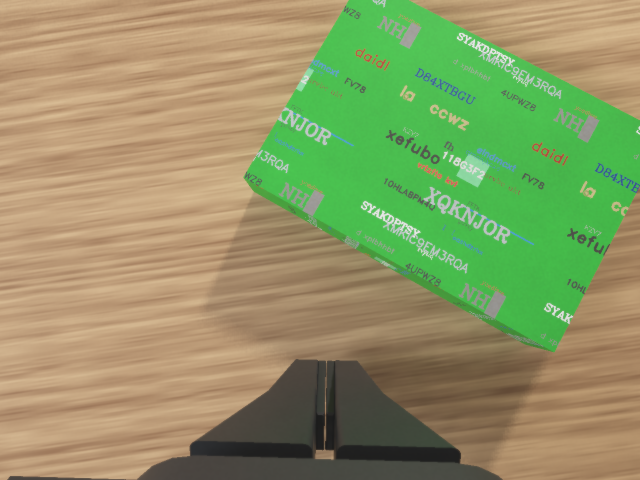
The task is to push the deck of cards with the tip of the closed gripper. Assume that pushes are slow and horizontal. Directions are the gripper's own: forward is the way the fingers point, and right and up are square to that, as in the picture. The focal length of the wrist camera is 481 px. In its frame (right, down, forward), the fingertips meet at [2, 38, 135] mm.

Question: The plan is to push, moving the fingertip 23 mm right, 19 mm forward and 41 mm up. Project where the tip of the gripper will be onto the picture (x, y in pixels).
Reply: [408, 218]

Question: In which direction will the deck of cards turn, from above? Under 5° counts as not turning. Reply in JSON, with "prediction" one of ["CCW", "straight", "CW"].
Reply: {"prediction": "straight"}
